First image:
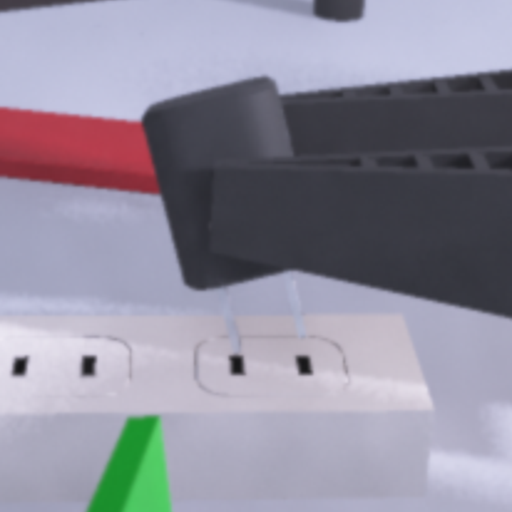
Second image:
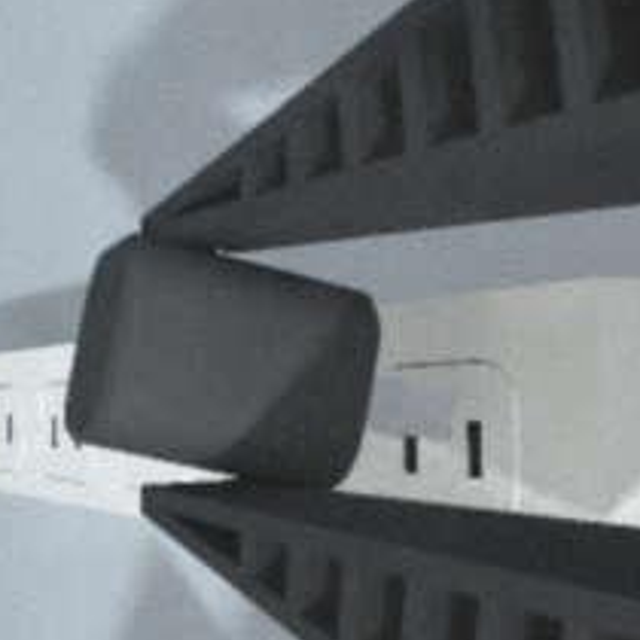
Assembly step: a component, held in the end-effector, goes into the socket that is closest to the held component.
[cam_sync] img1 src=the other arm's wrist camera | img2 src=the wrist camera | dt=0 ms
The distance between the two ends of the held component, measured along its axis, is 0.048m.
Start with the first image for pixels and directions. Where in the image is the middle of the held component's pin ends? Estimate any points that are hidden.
[270, 342]

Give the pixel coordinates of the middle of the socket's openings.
[270, 364]

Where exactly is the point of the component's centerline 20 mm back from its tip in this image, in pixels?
[245, 242]

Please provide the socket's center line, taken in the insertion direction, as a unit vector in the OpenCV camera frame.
[-0.03, 0.87, 0.49]

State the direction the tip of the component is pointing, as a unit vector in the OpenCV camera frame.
[0.24, 0.94, 0.26]

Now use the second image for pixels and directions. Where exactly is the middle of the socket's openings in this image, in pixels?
[441, 448]

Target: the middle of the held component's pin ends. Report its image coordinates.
[428, 418]

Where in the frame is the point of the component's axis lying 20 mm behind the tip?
[300, 386]

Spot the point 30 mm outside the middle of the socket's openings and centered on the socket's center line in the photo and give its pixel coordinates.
[270, 464]

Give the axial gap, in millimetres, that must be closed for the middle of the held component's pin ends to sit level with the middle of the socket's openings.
3 mm

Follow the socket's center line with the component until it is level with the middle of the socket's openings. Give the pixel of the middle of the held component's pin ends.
[441, 417]

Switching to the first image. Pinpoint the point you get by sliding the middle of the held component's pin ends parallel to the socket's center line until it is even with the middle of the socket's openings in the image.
[269, 354]

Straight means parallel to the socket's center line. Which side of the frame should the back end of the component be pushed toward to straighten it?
Right

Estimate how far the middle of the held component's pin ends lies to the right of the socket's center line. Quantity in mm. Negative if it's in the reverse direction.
0

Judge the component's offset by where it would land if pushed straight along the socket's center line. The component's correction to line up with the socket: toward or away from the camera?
Toward

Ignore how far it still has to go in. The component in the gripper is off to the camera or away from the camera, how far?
Away from the camera, 4 mm.

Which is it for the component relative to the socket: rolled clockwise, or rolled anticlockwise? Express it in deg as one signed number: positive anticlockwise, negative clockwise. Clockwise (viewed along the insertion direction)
-2

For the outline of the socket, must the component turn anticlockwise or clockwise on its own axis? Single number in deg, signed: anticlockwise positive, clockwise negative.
2

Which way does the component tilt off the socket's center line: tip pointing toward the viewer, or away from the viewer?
Toward

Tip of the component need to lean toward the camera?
No

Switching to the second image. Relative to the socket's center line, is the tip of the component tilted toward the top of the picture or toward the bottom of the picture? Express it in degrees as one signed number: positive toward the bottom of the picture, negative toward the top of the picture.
16

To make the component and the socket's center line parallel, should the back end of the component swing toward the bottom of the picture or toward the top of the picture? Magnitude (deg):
16° down
